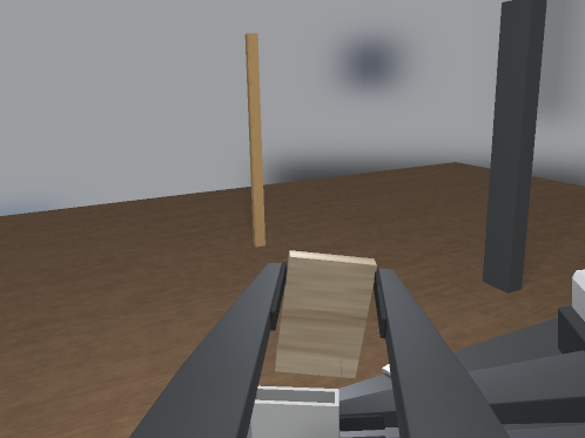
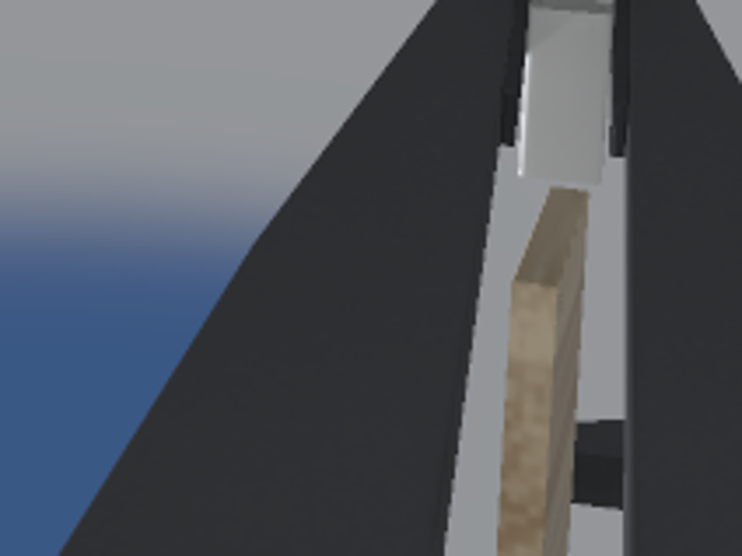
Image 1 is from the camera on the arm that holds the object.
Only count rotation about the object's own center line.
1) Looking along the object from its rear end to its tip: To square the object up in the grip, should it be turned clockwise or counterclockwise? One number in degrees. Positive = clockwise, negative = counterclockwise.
6

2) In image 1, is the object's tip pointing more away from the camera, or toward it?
away
